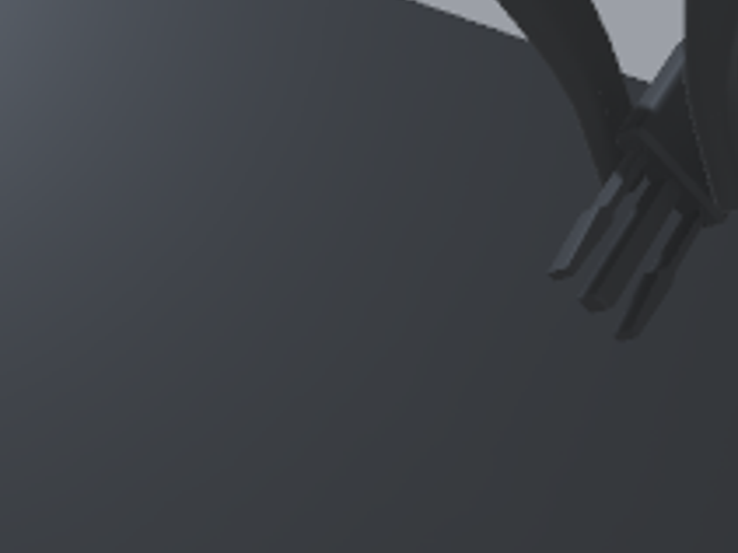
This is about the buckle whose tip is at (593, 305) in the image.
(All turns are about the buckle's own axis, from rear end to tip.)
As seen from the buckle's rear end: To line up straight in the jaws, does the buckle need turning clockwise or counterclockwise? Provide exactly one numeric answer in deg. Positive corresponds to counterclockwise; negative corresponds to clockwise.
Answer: 31
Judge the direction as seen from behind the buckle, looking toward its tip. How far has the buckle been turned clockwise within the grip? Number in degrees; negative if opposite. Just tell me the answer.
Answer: 31
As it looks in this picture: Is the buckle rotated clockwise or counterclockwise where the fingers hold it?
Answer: Counterclockwise
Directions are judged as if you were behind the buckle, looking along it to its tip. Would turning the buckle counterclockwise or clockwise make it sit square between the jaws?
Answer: Counterclockwise
